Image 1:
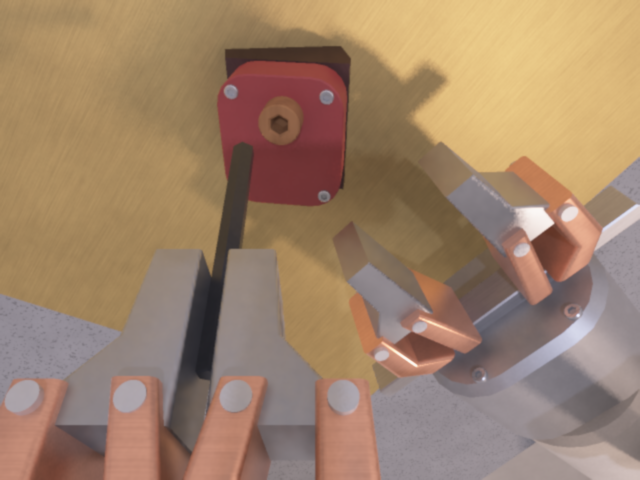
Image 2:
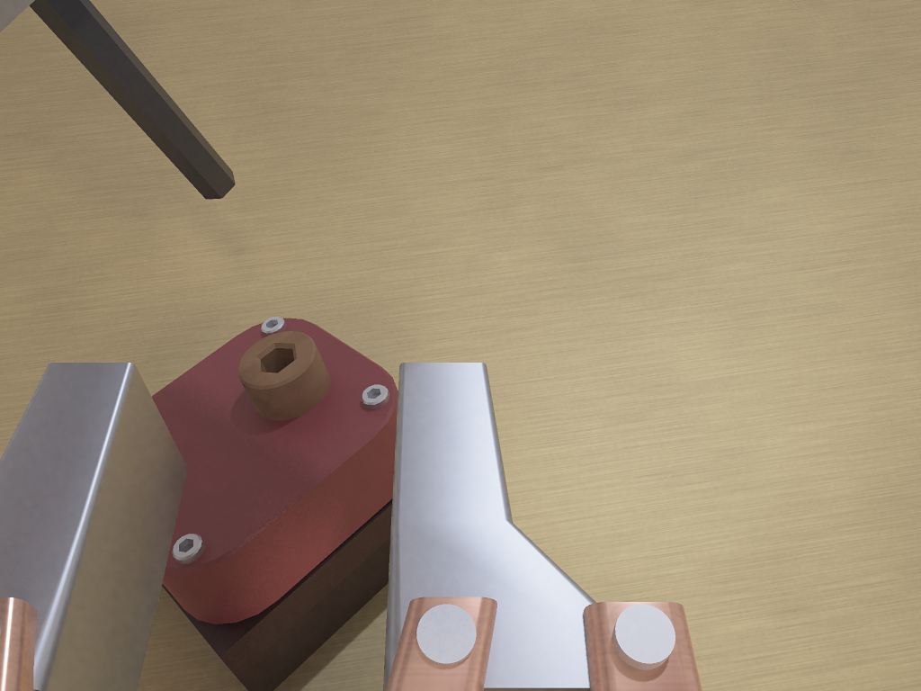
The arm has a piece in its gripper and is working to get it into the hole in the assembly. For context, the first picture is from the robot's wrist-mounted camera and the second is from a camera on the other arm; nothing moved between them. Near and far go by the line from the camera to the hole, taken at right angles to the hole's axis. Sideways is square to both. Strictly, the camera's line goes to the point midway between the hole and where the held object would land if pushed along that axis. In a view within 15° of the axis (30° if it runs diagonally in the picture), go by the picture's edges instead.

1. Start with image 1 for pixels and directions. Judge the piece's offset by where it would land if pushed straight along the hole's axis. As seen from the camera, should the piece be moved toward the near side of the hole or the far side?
far
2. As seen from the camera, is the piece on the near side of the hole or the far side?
near
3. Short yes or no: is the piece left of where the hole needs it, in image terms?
Yes
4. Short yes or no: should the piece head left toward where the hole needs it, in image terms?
No
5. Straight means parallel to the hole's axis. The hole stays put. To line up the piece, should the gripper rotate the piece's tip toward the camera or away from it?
Rotate the tip 11° away from the camera.
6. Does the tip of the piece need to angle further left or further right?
Further right
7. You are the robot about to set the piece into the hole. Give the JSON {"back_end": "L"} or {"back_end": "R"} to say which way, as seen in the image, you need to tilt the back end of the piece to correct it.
{"back_end": "L"}
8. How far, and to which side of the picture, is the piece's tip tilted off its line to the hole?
13° to the left
